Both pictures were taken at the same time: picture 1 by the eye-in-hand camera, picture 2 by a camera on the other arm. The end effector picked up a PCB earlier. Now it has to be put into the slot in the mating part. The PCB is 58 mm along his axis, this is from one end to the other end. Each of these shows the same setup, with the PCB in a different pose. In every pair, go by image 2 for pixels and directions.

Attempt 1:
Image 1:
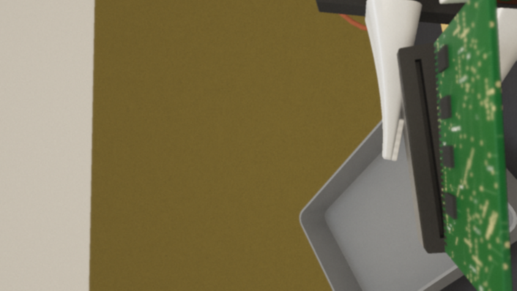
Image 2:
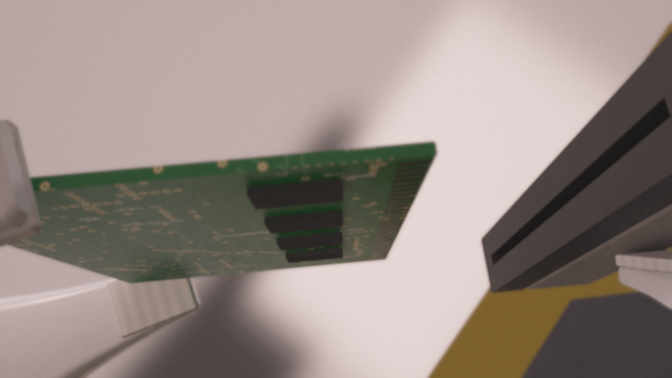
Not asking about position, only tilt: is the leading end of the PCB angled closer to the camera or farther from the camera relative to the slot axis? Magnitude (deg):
closer, 1 degree
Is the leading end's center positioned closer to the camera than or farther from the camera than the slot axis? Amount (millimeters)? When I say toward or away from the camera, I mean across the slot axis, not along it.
farther, 0.1 mm
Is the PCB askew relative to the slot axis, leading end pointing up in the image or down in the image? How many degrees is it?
0 degrees
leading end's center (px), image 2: [402, 221]

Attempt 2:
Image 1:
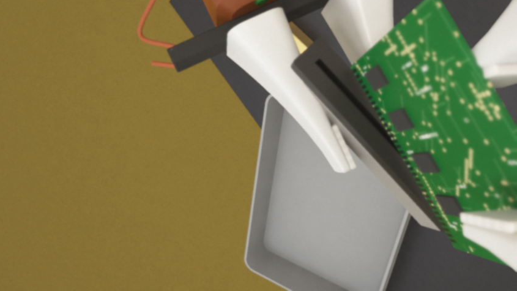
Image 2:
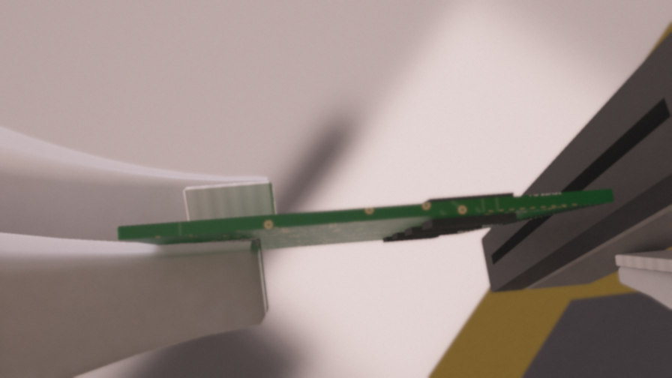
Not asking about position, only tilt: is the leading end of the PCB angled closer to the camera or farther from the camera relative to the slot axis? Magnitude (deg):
farther, 1 degree
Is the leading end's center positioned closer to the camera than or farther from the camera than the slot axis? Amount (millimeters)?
farther, 7.9 mm
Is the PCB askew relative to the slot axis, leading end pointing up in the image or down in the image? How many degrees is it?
0 degrees
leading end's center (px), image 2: [510, 219]

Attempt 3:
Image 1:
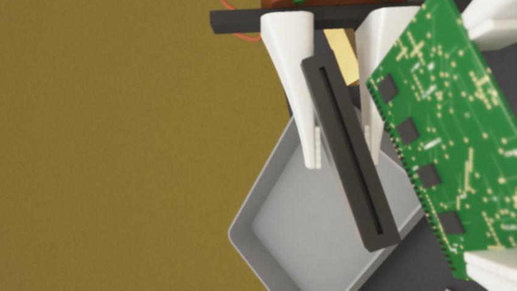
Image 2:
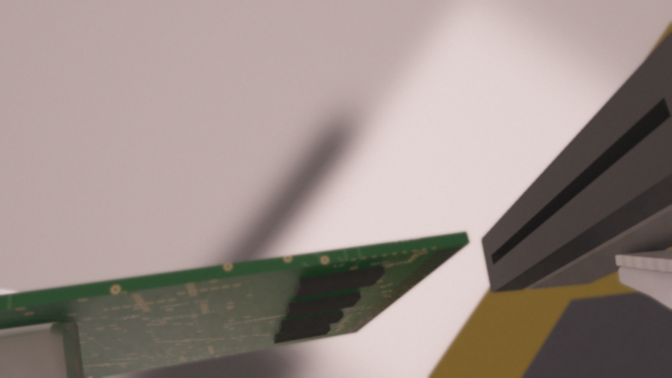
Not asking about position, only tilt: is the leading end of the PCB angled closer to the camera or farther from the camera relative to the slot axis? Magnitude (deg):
farther, 11 degrees
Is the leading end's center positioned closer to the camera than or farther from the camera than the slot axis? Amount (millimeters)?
farther, 9.5 mm
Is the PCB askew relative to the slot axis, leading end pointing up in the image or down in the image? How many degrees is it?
up, 3 degrees
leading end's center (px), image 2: [395, 297]

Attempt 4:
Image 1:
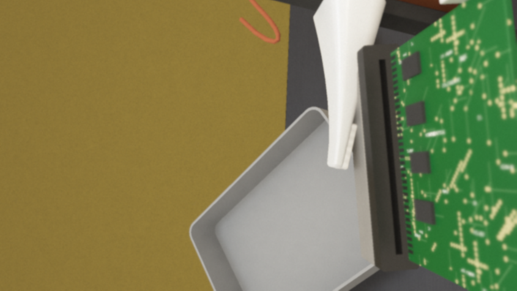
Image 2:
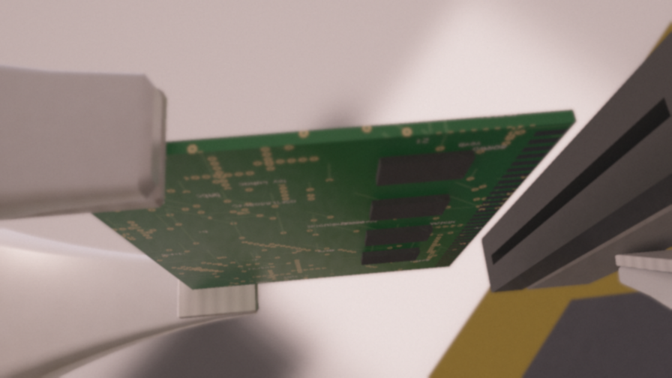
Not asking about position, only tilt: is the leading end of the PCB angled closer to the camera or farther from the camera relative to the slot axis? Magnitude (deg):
0 degrees
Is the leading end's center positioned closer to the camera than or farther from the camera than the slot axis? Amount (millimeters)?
0.0 mm
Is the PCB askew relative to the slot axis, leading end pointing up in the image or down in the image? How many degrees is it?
0 degrees
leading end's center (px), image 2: [490, 215]

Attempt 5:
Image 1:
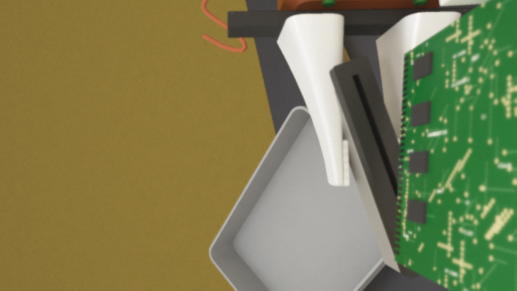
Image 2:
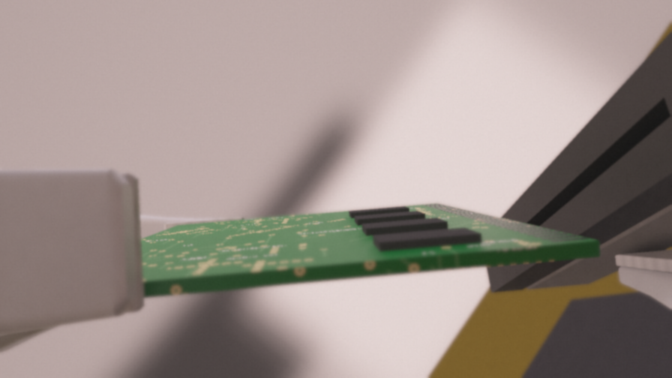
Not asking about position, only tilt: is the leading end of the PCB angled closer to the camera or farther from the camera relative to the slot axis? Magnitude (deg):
0 degrees
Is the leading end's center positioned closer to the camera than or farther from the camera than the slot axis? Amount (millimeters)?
closer, 3.1 mm
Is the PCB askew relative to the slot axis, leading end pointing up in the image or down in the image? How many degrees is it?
0 degrees
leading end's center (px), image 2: [487, 219]
